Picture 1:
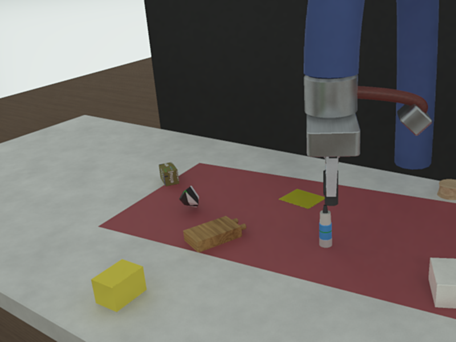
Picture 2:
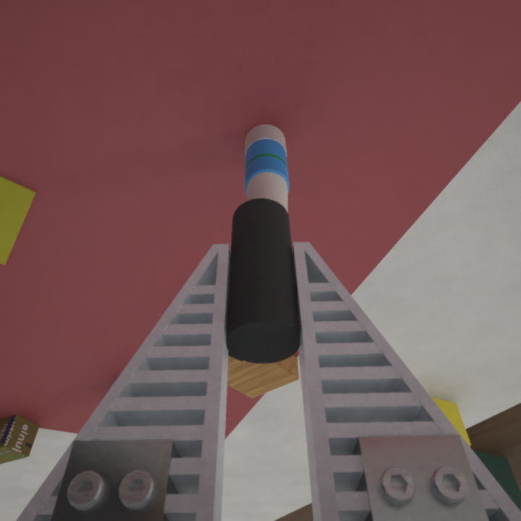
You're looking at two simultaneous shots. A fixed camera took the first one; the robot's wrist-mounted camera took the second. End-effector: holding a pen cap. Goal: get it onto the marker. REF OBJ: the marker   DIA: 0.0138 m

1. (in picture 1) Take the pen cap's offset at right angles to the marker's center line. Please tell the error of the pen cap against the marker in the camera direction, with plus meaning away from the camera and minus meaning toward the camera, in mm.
+2.6 mm
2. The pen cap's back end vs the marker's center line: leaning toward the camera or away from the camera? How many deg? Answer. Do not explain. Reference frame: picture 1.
0°
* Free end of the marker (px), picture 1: (325, 205)
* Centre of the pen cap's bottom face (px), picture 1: (331, 203)
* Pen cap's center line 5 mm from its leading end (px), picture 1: (331, 199)
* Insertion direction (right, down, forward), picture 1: [0.08, 0.92, 0.38]
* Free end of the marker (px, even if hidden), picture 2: (269, 236)
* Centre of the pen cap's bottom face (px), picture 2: (260, 220)
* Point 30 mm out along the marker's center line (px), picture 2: (272, 316)
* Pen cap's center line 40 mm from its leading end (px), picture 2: (263, 336)
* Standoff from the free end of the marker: 0.12 cm
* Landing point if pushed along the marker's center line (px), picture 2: (260, 217)
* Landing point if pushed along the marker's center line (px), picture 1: (331, 204)
